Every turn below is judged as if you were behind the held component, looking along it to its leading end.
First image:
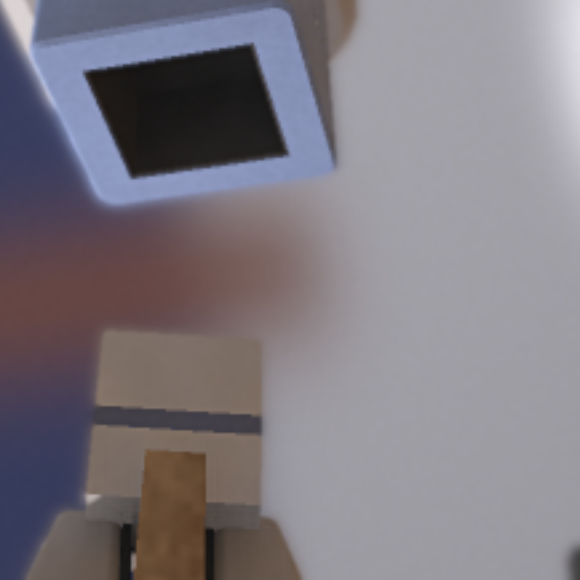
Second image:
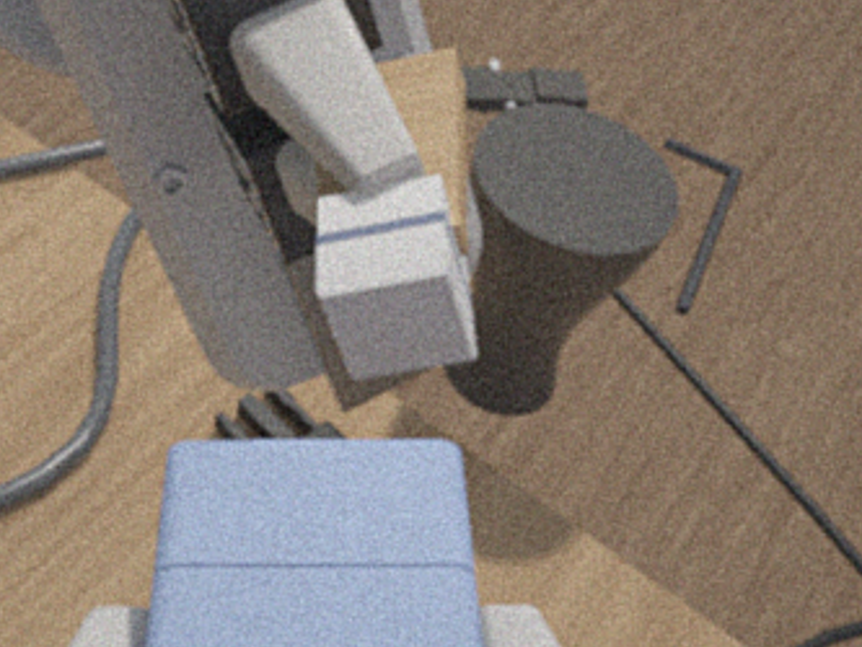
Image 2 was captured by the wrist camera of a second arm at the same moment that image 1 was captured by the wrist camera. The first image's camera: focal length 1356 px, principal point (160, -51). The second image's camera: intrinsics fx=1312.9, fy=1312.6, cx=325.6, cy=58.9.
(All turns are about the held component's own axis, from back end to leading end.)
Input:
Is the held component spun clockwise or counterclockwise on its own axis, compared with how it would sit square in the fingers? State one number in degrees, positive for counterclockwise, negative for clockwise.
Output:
0
